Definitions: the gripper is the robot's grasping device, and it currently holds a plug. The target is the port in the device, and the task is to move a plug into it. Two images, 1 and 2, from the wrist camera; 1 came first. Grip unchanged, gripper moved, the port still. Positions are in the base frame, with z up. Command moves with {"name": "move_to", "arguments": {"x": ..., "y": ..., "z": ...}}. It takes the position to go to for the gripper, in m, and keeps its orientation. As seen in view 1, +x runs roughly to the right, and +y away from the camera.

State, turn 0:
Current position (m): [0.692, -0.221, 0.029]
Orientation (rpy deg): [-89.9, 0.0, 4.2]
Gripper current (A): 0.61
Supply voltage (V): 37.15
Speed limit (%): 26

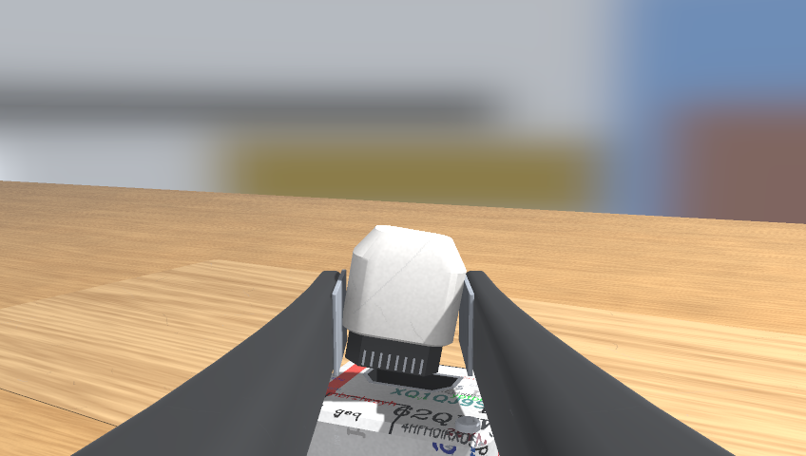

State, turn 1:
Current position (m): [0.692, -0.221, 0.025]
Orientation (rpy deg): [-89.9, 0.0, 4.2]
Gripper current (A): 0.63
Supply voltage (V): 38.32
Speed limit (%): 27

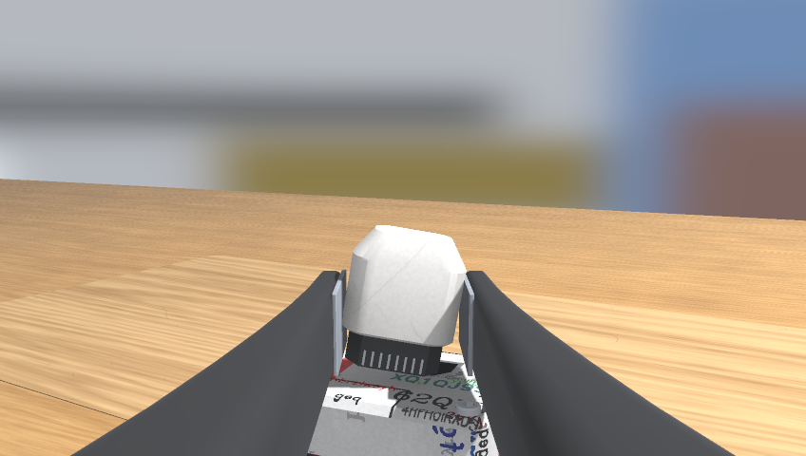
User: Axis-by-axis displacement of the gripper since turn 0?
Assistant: [0.000, 0.000, -0.004]

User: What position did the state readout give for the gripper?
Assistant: [0.692, -0.221, 0.025]
